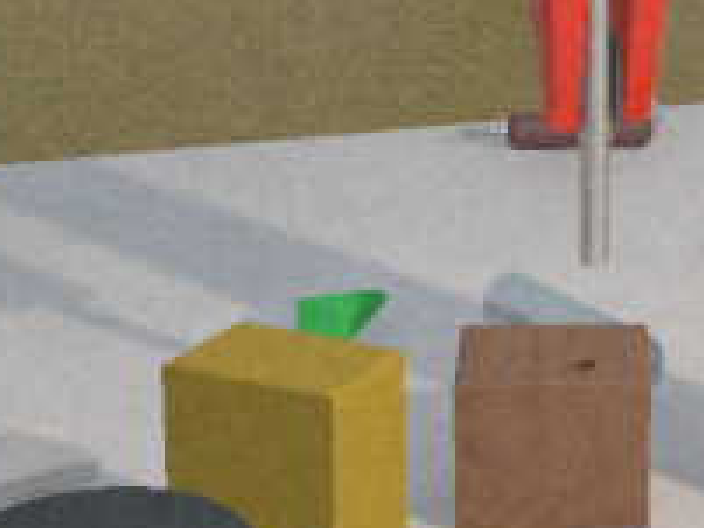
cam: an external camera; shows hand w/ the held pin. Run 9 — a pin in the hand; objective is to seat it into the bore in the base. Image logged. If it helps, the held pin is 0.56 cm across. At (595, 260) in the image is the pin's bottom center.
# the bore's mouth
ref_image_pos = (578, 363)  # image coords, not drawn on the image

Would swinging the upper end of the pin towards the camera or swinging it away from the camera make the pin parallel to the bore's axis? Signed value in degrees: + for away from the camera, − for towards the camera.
6

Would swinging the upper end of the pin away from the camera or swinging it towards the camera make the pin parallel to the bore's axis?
Away

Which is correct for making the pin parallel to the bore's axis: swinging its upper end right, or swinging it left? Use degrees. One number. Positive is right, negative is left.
0
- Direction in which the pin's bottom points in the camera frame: [-0.04, 0.94, 0.33]
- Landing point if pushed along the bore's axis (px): (594, 358)
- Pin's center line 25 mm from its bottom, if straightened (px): (595, 135)
